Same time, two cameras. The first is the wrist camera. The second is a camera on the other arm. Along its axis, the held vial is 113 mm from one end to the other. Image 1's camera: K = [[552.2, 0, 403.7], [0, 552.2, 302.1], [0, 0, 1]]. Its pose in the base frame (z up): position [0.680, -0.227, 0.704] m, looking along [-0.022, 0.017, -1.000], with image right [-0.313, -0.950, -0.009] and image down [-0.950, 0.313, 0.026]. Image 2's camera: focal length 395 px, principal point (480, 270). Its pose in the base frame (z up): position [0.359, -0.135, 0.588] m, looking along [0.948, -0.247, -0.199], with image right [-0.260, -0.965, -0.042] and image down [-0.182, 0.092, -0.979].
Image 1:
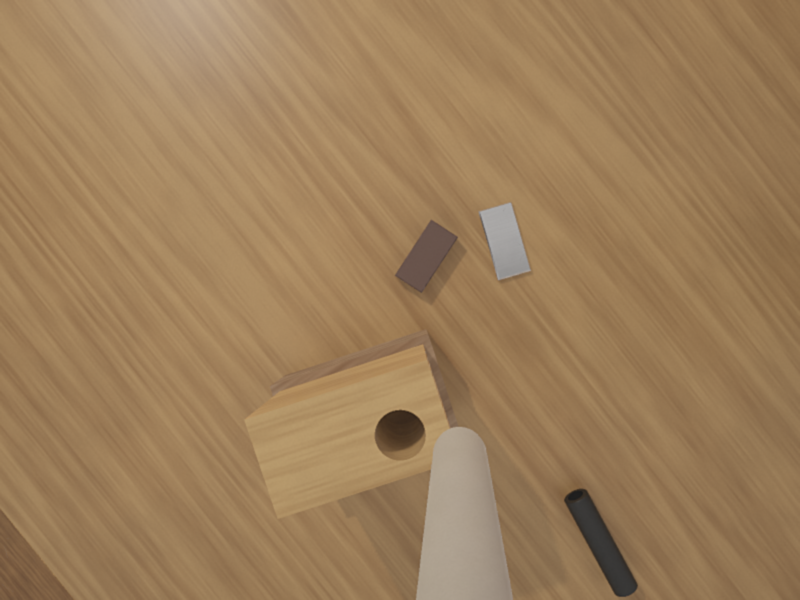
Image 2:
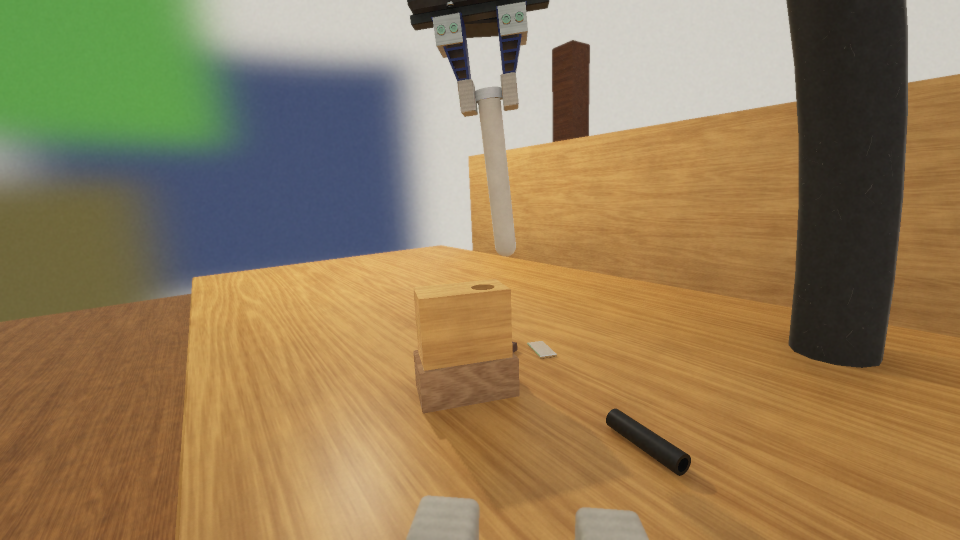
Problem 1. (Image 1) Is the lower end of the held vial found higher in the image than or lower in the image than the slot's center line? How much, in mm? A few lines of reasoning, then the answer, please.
Tip at (459, 446), slot at (400, 435)
Gap along the axis ≈ 22.0 mm
Pushed straight in, it lands at (453, 427)
Its miss has a component of 7.8 px up in the image
Scale that way ≈ 2.92 px/mm
Offset = 7.8 / 2.92 = 2.7 mm
Answer: higher, 2.7 mm

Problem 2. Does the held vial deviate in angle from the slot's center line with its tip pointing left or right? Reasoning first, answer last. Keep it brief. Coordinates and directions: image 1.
Tip at (459, 446)
50 mm back along its center line: (461, 520)
If it were straight, that would be at (481, 514)
The difference has a component of 19.4 px left
At about 4.78 px/mm, that's 19.4 / 4.78 = 4.1 mm
Its back end leans asin(4.1 / 50) = 5° that way, so its tip points right
Answer: right

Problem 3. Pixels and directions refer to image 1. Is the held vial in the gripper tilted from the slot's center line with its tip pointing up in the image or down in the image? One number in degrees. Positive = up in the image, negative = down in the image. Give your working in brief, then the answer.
Tip at (459, 446)
50 mm back along its center line: (461, 520)
If it were straight, that would be at (481, 514)
The difference has a component of 7.0 px down in the image
At about 4.72 px/mm, that's 7.0 / 4.72 = 1.5 mm
Its back end leans asin(1.5 / 50) = 2° that way, so its tip points up in the image
Answer: 2
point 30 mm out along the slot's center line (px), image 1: (398, 463)
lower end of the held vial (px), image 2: (506, 256)
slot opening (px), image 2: (482, 287)
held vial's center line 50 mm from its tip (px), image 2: (498, 186)
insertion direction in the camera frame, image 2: [0.04, 0.98, 0.20]
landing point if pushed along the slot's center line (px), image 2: (507, 285)

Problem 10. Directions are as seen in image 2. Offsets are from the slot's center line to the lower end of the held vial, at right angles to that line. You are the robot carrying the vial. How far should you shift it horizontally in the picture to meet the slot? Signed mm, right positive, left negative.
-18.2 mm
